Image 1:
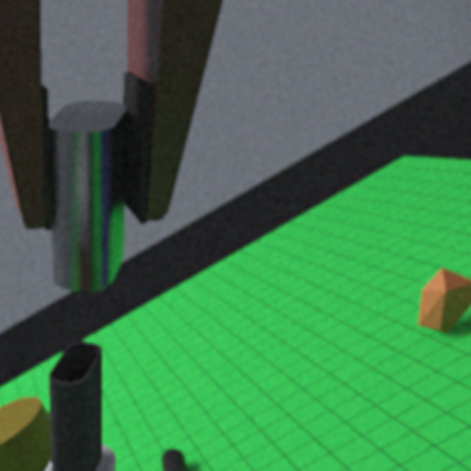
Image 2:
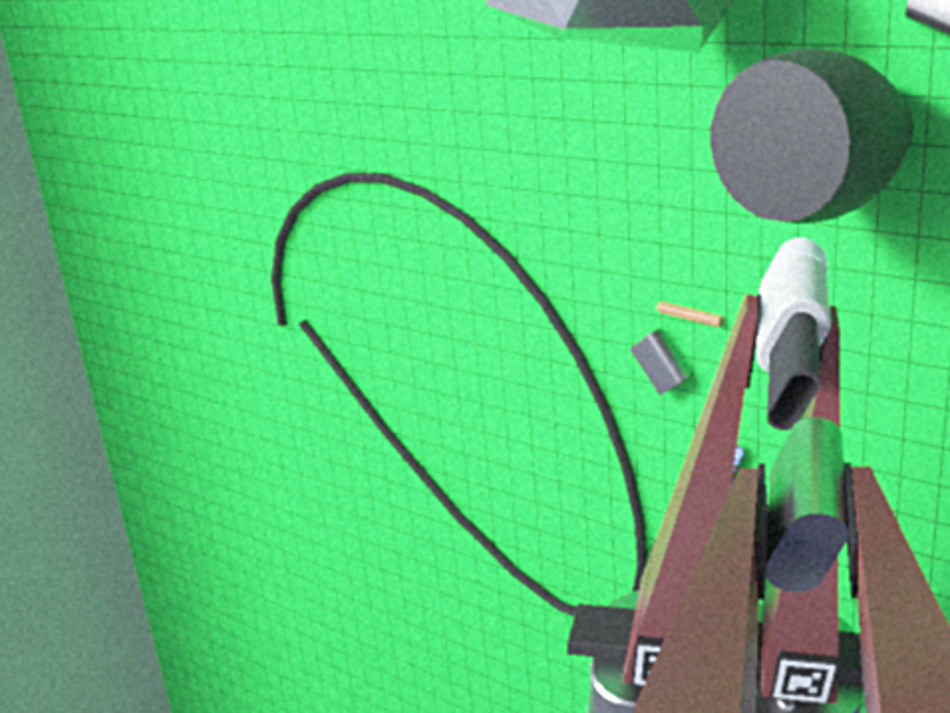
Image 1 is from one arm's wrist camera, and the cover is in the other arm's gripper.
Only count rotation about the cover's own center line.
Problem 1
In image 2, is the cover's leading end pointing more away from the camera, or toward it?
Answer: away

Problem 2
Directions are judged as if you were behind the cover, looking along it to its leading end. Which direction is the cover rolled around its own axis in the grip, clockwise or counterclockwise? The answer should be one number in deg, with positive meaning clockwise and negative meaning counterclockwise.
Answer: 24

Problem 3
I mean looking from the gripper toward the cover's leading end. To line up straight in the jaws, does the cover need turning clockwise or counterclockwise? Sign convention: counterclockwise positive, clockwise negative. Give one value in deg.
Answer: 24

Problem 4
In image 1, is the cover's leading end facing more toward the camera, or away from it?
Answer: away
